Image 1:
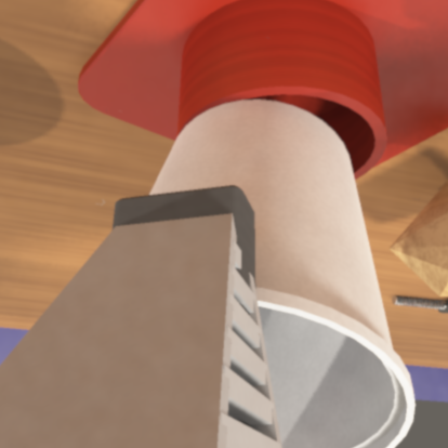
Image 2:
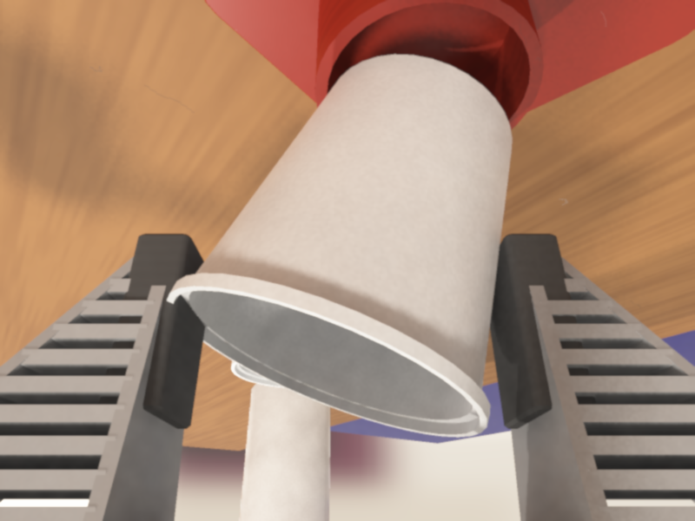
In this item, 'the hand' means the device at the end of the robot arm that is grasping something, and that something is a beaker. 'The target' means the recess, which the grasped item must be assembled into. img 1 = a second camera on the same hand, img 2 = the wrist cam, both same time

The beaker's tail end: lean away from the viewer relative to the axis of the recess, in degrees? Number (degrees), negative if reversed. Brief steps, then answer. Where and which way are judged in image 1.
If it were straight, the beaker would be seen about 61° from end-on
It's seen about 41° from end-on
Its tail end leans 61 - 41 = 20° toward the viewer, so its leading end points away from the viewer
So: -20

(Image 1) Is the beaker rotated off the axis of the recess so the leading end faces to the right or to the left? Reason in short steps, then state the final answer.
Leading end at (259, 175)
10 mm back along its center line: (256, 208)
If it were straight, that would be at (260, 218)
The difference has a component of 3.9 px to the left
At about 4.93 px/mm, that's 3.9 / 4.93 = 0.8 mm
Its tail end leans asin(0.8 / 10) = 5° that way, so its leading end points to the right
So: right

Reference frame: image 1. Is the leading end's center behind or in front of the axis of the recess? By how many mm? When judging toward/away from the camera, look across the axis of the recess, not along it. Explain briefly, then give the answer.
Image 1: leading end at (259, 175), recess at (280, 150)
Image 2: leading end at (415, 135), recess at (426, 95)
Let g be the gap along the axis, d the offset away from image 1's camera, and s the offset to the right in image 1
s ≈ -4.7 mm
In image 1 it looks 5.2 mm out along the axis: 0.85 g + 0.52 d + 0.01 s = 5.2
In image 2 it looks -3.0 mm across the axis (right is positive): 0.92 d + 0.4 s = -3.0
Solving: g = 6.9 mm, d = -1.2 mm
So: 1.2 mm in front

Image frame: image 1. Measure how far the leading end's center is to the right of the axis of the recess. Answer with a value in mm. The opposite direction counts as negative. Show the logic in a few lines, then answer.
Leading end at (259, 175), recess at (280, 150)
Gap along the axis ≈ 6.9 mm
Pushed straight in, it lands at (259, 148)
Its miss has a component of 21.4 px to the left
Scale that way ≈ 4.58 px/mm
Offset = 21.4 / 4.58 = 4.7 mm
So: -4.7
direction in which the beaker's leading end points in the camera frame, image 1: [0.10, -0.66, 0.74]
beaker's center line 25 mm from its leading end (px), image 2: (376, 232)
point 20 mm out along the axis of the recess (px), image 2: (434, 172)
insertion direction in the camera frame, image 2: [0.00, -0.88, 0.48]
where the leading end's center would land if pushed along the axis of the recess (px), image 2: (413, 111)

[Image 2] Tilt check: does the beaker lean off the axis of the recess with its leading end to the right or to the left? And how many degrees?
20° right

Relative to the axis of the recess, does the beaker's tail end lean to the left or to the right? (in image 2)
left
